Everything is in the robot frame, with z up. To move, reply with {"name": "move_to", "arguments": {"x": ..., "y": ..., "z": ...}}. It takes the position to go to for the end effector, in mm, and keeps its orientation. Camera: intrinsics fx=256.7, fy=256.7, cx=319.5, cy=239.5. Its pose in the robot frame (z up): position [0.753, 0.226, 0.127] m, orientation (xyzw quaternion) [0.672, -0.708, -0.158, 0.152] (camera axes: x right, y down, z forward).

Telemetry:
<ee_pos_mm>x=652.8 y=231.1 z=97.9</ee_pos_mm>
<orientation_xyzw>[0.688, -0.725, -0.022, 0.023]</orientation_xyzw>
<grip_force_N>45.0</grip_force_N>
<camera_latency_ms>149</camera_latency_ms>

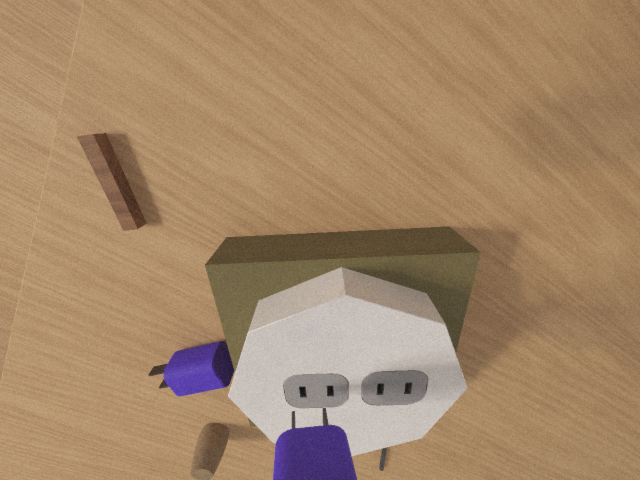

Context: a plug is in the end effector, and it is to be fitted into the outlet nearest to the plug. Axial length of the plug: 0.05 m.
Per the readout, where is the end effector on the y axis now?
231.1
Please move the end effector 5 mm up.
{"name": "move_to", "arguments": {"x": 652.8, "y": 231.1, "z": 102.9}}
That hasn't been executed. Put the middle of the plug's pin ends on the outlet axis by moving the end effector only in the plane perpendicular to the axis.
{"name": "move_to", "arguments": {"x": 650.1, "y": 228.1, "z": 97.9}}
